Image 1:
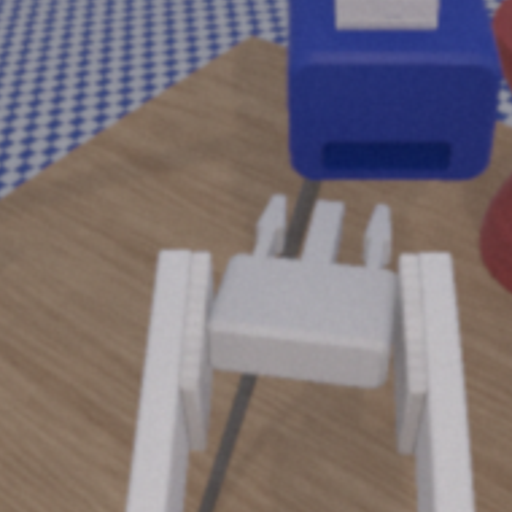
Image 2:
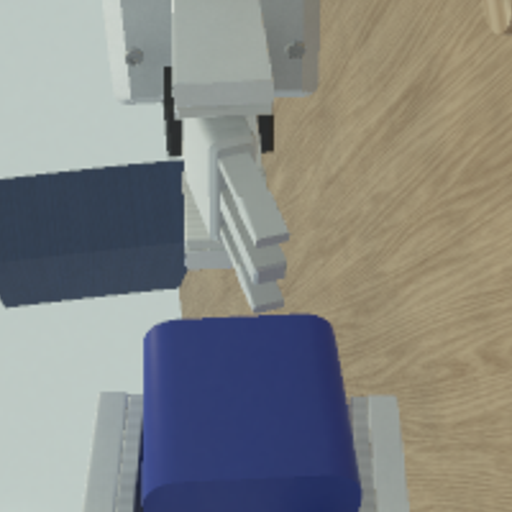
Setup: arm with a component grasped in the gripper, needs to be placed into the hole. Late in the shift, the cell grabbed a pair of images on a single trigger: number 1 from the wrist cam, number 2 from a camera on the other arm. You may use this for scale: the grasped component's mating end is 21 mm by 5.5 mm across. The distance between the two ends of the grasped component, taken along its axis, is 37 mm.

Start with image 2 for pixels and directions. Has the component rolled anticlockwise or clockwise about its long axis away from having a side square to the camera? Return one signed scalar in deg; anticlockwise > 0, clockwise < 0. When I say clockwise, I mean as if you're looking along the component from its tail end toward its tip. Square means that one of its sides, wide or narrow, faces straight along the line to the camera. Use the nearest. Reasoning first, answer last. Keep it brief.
Across its tip, its midline runs from (254, 278) to (287, 271)
Square to the camera, that would run from (255, 282) to (286, 268)
So it's rolled about 17° anticlockwise
Answer: +17
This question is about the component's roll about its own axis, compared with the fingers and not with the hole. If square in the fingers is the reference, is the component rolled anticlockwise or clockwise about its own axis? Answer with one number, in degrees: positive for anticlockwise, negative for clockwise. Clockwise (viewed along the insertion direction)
-1
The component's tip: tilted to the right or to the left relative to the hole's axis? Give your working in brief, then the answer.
Tip at (271, 275)
30 mm back along its center line: (216, 155)
If it were straight, that would be at (255, 168)
The difference has a component of 37.1 px to the left
At about 5.46 px/mm, that's 37.1 / 5.46 = 6.8 mm
Its tail end leans asin(6.8 / 30) = 13° that way, so its tip points to the right
Answer: right
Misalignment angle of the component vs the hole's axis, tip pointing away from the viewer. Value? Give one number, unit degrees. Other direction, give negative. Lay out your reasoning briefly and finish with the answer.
Tip at (271, 275)
30 mm back along its center line: (216, 155)
If it were straight, that would be at (255, 168)
The difference has a component of 22.4 px toward the viewer
At about 4.43 px/mm, that's 22.4 / 4.43 = 5.1 mm
Its tail end leans asin(5.1 / 30) = 10° that way, so its tip points away from the viewer
Answer: +10
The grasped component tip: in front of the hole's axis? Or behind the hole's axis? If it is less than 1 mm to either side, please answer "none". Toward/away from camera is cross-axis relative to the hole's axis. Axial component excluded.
in front
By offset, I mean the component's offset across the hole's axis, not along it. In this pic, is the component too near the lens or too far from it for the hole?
Too near
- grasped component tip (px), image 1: (330, 214)
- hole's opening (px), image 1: (386, 156)
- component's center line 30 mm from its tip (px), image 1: (302, 326)
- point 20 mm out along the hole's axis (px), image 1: (393, 240)
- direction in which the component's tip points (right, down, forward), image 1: [0.24, -0.58, 0.78]
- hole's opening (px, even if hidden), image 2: (283, 385)
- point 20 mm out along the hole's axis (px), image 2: (272, 299)
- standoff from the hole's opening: 15.2 mm
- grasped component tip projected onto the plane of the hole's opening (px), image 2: (280, 341)
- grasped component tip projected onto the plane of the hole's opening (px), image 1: (329, 152)
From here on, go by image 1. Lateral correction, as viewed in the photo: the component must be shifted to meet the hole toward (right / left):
Right
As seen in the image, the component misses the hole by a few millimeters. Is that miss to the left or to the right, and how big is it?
To the left, 10.0 mm
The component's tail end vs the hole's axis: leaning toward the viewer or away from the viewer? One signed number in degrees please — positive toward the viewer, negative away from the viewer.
+15
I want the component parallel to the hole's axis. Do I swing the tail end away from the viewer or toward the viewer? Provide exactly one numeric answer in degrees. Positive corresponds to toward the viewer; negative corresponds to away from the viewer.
-15
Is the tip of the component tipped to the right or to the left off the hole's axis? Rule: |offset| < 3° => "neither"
right
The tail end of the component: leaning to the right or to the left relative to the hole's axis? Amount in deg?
left, 7°
